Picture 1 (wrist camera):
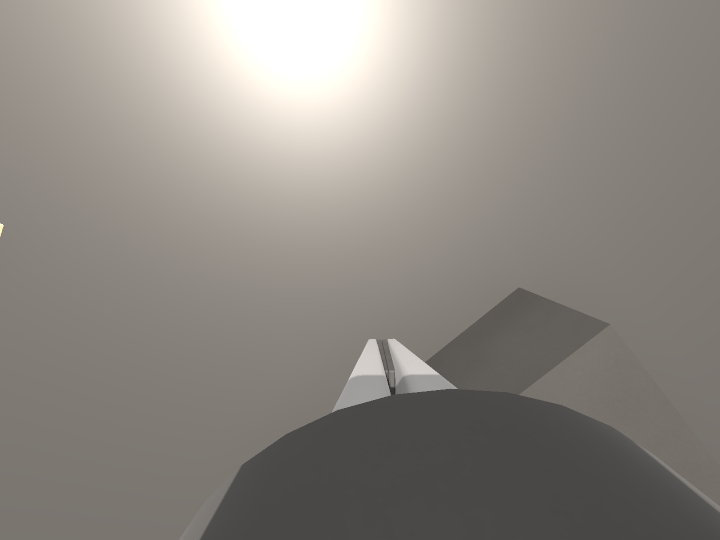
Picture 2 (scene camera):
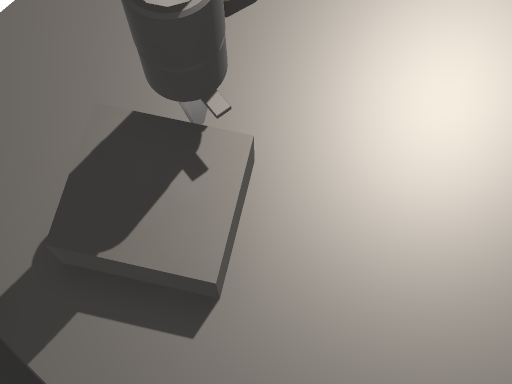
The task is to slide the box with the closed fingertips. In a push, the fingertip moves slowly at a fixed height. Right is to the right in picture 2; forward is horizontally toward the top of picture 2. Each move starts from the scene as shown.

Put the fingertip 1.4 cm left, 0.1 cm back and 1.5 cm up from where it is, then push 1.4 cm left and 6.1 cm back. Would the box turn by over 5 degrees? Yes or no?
No

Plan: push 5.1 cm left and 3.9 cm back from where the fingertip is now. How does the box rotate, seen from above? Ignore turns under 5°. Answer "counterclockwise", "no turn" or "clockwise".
counterclockwise

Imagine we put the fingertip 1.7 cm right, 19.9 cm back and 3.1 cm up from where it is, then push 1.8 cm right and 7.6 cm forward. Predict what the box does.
It slides, and turns counterclockwise by about 25° (seen from above).

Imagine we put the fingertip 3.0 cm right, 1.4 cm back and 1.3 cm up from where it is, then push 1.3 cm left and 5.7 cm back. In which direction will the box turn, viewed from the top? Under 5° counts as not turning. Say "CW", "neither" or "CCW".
CW

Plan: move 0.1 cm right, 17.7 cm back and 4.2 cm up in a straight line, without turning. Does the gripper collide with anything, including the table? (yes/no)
yes

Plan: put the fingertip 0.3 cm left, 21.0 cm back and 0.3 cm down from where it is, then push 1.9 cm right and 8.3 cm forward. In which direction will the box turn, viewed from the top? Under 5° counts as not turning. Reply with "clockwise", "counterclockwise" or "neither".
counterclockwise

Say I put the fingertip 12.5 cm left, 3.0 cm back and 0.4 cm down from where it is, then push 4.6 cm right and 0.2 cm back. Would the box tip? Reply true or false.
false

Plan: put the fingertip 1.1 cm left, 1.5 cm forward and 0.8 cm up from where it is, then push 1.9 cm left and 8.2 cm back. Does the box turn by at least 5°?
No

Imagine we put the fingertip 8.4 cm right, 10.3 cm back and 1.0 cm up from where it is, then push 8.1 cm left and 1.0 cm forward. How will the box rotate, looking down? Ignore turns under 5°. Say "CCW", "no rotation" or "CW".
no rotation

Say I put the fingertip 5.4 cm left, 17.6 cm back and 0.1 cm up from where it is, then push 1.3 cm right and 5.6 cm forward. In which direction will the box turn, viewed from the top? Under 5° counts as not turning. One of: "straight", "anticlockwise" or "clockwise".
straight

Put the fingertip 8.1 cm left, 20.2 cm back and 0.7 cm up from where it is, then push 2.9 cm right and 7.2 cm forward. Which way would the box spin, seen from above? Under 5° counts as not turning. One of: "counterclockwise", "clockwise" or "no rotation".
no rotation

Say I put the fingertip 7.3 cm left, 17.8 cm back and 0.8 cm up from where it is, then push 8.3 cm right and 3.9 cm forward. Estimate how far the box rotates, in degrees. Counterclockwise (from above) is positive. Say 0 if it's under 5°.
26

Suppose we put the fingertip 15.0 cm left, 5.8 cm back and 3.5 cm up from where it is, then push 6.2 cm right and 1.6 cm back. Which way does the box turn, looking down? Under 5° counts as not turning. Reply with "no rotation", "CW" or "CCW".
no rotation

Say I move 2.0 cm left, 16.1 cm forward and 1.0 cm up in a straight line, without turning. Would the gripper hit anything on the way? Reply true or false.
false
